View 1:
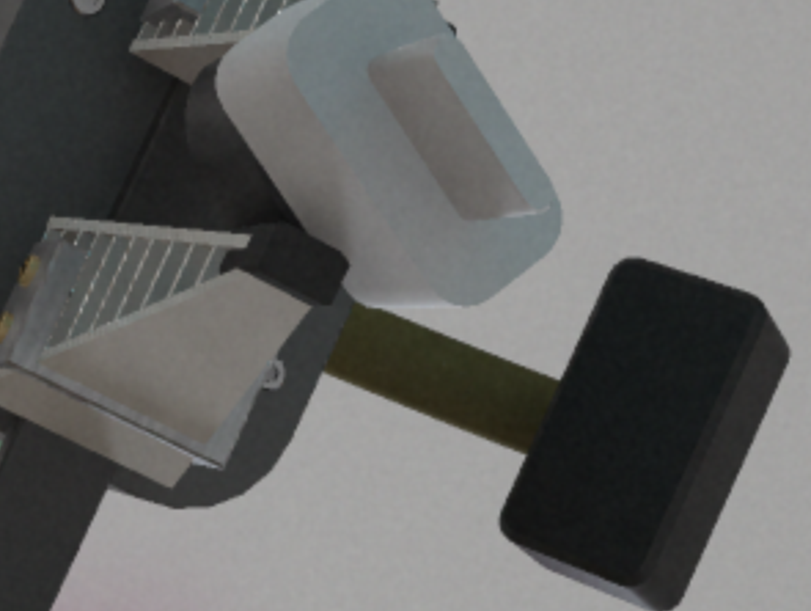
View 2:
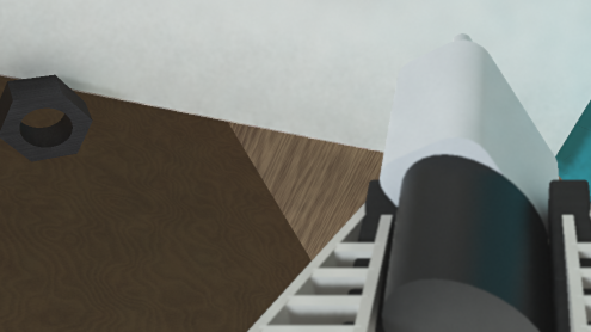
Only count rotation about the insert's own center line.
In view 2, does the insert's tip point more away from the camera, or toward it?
Away
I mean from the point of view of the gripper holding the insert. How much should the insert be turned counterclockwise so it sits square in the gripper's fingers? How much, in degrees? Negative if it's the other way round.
-28
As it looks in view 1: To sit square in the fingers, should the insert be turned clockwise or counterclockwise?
Counterclockwise
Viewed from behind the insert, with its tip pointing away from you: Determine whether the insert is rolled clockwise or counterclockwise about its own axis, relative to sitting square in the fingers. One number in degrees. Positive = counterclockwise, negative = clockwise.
28
